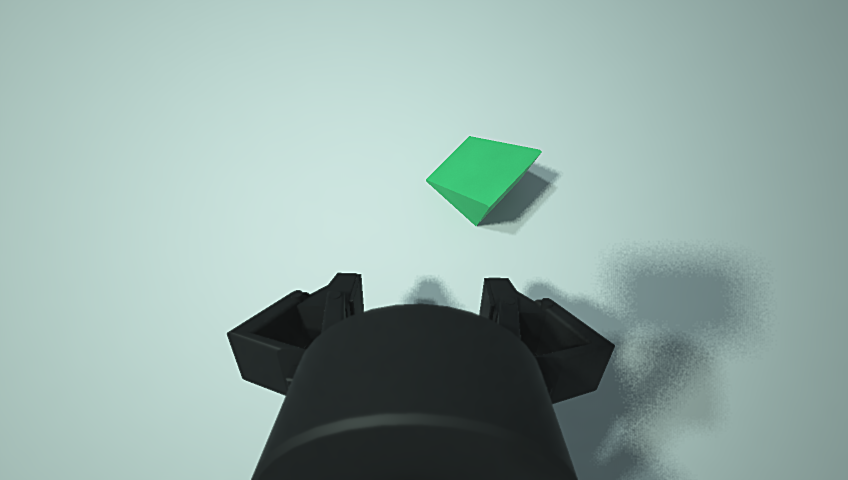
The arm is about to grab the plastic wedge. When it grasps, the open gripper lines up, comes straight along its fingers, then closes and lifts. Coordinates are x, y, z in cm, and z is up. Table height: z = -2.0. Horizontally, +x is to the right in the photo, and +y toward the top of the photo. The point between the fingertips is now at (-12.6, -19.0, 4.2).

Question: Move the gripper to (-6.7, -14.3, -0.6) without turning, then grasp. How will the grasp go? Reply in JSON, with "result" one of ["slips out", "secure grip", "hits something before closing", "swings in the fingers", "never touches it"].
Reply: {"result": "hits something before closing"}

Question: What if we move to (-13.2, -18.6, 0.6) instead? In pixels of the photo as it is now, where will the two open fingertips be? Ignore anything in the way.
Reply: (363, 285) and (460, 288)

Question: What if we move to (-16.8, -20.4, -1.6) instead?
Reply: (310, 317) and (399, 320)

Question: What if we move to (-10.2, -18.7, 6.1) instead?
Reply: (413, 283) and (547, 287)

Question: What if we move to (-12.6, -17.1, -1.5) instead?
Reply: (379, 264) and (465, 266)

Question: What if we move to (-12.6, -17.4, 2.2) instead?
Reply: (370, 262) and (474, 265)

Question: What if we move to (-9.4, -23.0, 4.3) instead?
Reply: (432, 384) and (557, 388)
